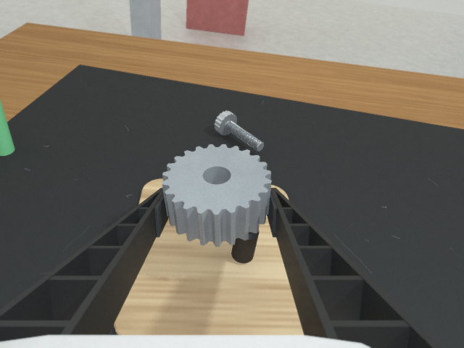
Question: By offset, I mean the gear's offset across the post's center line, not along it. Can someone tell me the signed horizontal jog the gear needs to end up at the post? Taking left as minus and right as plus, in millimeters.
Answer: +16.1 mm
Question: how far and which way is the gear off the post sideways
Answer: 16.1 mm left
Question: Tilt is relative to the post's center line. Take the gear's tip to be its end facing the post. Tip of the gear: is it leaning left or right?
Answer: Right.
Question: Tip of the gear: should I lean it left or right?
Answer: Left.
